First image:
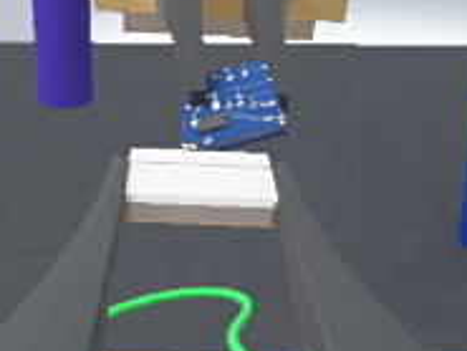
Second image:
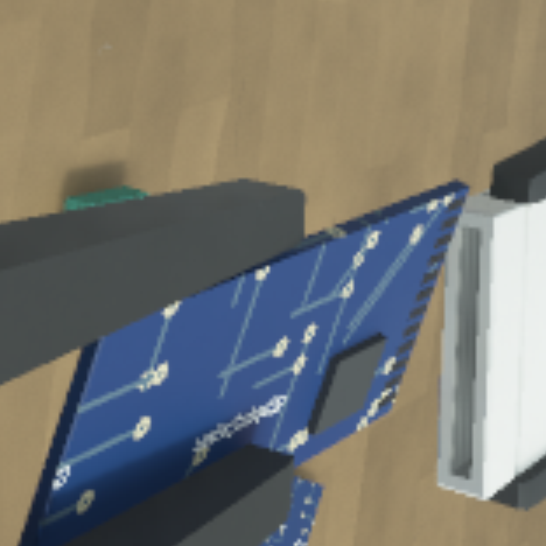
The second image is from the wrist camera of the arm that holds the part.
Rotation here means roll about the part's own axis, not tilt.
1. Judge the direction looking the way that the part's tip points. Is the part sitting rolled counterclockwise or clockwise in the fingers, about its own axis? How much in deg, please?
18° clockwise
